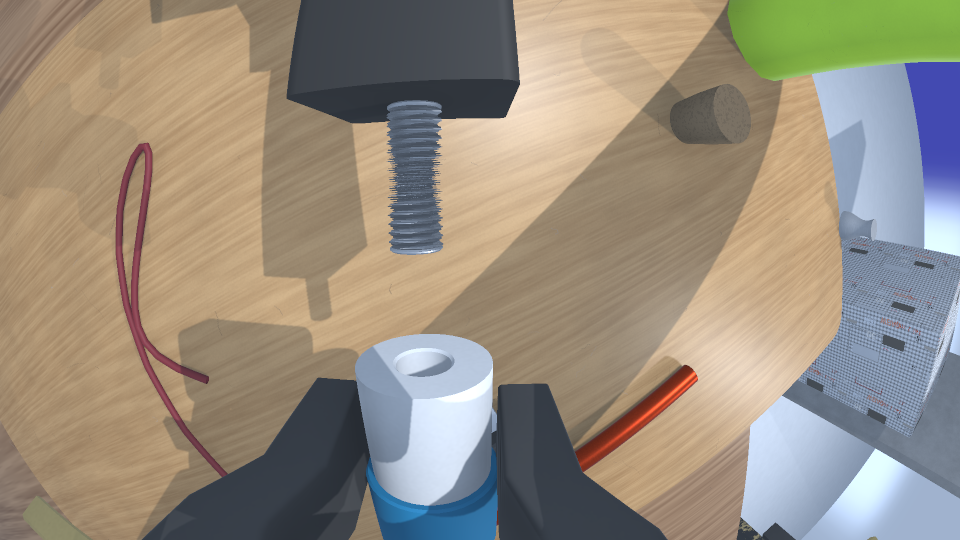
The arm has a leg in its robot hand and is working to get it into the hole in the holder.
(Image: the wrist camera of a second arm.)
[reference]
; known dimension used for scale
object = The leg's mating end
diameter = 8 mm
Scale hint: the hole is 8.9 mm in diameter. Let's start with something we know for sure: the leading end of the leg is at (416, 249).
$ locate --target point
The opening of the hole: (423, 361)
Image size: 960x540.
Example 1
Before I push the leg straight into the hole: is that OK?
Yes. It's lined up and straight, so guide it straight in.
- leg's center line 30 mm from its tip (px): (415, 45)
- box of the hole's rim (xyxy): [395, 349, 451, 375]
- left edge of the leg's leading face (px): (390, 250)
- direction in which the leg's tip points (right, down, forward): [0.00, 0.97, 0.24]
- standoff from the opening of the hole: 17.8 mm
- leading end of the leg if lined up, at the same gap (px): (418, 250)
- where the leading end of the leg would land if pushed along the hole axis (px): (422, 360)
